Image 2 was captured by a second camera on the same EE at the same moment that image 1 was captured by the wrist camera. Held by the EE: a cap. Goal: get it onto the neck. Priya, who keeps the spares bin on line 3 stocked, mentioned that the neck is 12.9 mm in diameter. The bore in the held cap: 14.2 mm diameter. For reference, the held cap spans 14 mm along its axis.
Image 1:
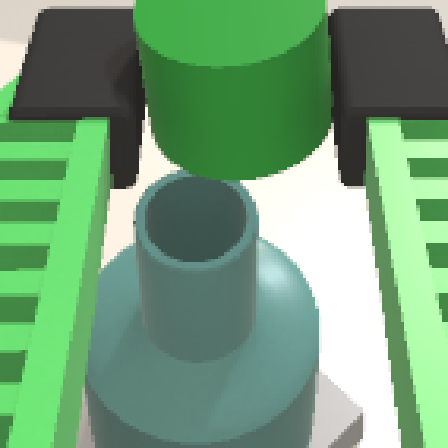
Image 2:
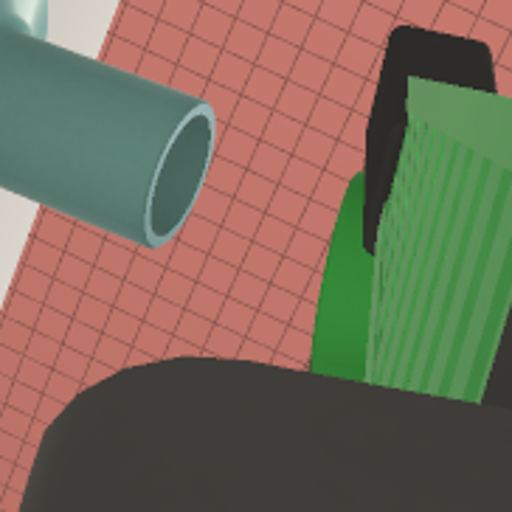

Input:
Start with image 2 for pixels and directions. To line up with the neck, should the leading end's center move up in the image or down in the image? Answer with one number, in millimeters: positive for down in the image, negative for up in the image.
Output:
-3.2

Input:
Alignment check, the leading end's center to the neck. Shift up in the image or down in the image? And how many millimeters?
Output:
3.2 mm up

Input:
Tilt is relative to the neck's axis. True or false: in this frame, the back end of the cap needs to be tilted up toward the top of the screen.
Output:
False

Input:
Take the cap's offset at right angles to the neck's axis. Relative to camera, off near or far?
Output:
Far

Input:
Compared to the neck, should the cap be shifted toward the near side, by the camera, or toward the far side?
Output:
Toward the near side, 4.0 mm.

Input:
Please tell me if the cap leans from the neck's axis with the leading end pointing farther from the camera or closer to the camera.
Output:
closer

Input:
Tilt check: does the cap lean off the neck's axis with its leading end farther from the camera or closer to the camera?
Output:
closer

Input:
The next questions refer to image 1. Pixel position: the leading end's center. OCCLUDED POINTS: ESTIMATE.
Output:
[242, 117]

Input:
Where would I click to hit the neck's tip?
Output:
[195, 217]

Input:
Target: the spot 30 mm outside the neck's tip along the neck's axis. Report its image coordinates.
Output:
[188, 20]

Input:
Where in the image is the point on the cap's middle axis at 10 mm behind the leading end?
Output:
[233, 36]

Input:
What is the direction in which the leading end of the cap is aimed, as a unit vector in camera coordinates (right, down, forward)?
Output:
[0.08, 0.83, 0.56]

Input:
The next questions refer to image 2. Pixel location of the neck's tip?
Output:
[181, 175]

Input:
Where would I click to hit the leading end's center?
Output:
[335, 277]

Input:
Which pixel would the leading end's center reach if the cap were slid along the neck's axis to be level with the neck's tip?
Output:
[181, 217]

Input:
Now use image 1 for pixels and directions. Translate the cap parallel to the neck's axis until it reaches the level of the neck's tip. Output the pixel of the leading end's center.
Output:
[242, 202]

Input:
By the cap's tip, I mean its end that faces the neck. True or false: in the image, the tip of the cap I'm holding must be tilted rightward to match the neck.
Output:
False

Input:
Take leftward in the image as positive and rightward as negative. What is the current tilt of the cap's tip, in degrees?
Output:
-5°
